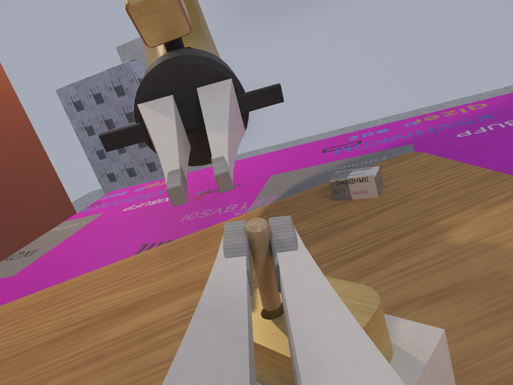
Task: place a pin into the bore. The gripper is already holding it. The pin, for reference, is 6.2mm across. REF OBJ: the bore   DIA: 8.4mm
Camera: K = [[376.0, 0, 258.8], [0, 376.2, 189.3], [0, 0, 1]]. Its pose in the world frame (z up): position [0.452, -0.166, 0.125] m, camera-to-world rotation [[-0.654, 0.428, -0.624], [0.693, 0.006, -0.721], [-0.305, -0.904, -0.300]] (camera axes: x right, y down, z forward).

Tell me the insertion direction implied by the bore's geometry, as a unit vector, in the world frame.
[0.00, 0.00, -1.00]

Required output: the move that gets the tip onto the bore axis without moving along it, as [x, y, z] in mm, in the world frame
[0.5, 0.4, 0.0]

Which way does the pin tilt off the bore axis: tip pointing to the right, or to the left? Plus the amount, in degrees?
Left, 6°

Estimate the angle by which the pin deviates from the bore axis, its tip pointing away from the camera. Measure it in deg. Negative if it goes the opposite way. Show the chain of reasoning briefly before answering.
If it were straight, the pin would be seen about 56° from end-on
It's seen about 40° from end-on
Its tail end leans 56 - 40 = 16° nearer to the camera, so its tip points further from the camera
Final answer: 16
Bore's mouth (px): x=273, y=310
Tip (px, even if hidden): x=271, y=304
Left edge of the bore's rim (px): x=261, y=315
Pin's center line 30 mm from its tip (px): x=258, y=233
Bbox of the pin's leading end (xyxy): [265, 299, 278, 310]
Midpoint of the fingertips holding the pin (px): x=258, y=232
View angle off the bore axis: 55°
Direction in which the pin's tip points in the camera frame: [0.15, 0.83, 0.54]
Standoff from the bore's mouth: 1.8 mm
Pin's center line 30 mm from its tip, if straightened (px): x=242, y=222
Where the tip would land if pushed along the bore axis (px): x=273, y=309
